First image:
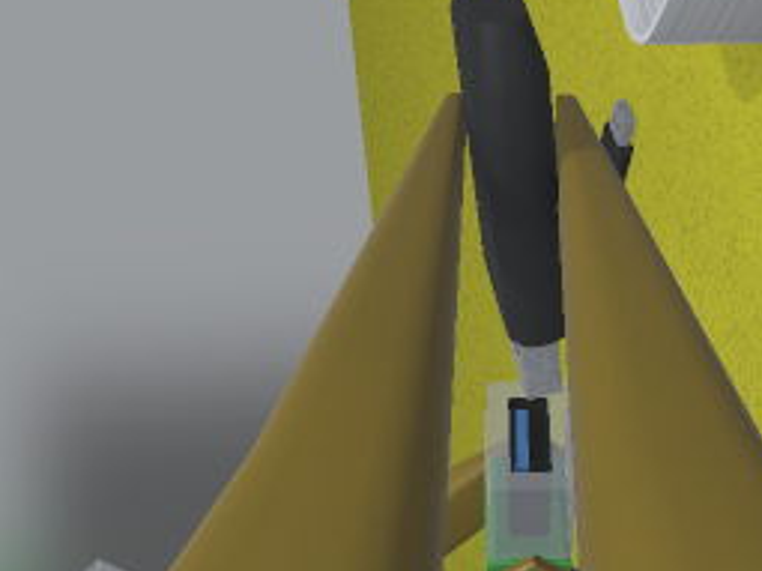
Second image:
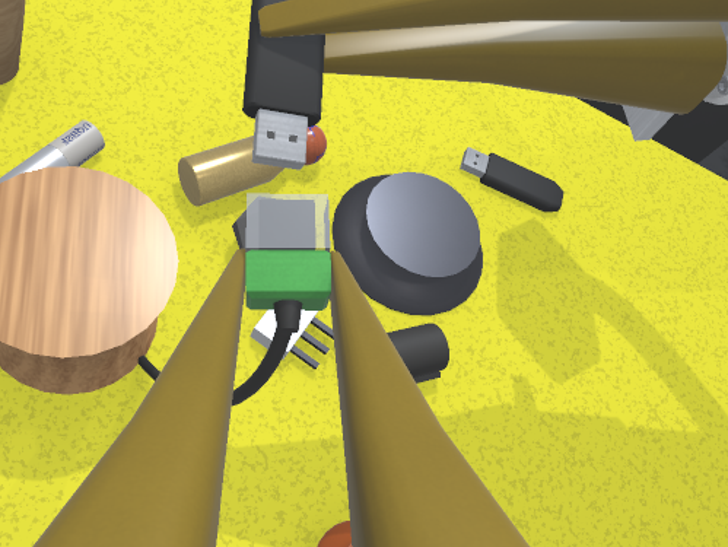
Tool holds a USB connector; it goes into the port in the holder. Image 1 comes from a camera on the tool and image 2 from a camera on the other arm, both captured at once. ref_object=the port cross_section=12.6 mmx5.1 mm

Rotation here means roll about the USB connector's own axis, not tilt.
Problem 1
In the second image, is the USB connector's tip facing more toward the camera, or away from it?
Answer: toward
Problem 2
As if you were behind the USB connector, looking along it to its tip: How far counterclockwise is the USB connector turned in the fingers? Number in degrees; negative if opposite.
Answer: 12.6
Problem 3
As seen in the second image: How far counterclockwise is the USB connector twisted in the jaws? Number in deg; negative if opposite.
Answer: -12.6
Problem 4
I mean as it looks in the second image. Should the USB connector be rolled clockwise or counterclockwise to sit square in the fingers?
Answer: counterclockwise
